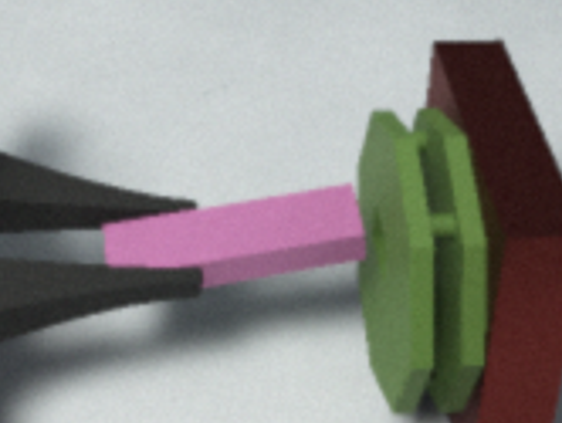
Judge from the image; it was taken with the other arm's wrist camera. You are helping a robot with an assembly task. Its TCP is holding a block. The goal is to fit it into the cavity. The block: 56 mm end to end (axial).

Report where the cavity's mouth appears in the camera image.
(379, 242)
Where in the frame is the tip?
(359, 220)
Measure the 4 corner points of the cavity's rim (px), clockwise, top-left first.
(375, 202), (388, 248), (384, 283), (372, 236)
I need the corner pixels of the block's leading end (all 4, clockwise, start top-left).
(352, 182), (364, 234), (366, 259), (354, 207)
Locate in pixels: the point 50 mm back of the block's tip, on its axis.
(134, 259)
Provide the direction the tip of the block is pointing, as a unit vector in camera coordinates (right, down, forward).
[0.99, -0.17, 0.02]
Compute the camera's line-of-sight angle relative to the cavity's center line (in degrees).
79 degrees
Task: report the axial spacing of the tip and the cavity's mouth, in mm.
4 mm
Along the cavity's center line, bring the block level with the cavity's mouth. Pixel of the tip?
(376, 220)
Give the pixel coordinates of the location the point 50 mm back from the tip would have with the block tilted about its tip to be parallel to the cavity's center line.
(130, 229)
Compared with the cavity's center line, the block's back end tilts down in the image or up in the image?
down
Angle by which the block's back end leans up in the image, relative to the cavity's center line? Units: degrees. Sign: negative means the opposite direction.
-7
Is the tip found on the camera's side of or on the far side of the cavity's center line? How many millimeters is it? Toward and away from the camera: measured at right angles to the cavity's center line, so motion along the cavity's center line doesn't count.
Hard to tell from this view: somewhere between 11 mm to the camera's side and 6 mm to the far side. A closer look or another angle would help.
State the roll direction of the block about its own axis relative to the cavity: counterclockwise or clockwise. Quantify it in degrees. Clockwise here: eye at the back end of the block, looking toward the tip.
clockwise, 12 degrees
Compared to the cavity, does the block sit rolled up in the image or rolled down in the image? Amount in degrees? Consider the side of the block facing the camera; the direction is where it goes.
down, 12 degrees
